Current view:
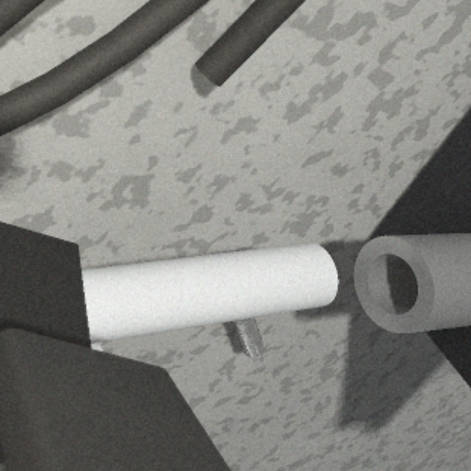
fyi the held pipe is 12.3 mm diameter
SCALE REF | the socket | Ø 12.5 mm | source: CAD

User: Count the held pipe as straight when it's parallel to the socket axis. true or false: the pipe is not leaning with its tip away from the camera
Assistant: true
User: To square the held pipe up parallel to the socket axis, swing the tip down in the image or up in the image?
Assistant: Down
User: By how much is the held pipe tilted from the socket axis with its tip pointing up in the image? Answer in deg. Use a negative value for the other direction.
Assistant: 3
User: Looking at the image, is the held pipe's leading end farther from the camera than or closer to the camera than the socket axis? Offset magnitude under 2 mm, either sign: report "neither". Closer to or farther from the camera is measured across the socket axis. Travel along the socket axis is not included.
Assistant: neither
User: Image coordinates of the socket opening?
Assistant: [392, 283]
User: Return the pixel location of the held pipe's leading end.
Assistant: [314, 274]
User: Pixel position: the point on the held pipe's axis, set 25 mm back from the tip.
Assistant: [213, 288]
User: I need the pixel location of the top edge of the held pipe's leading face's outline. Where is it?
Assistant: [308, 242]
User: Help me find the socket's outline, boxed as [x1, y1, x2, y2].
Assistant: [367, 253, 418, 314]
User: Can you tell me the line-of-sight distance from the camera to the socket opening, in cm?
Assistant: 20.4 cm
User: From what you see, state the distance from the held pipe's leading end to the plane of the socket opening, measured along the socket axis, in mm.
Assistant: 24.1
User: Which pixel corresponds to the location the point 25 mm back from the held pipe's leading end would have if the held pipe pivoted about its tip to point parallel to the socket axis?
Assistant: [219, 280]
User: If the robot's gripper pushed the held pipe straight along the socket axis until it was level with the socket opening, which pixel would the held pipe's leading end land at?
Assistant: [395, 269]
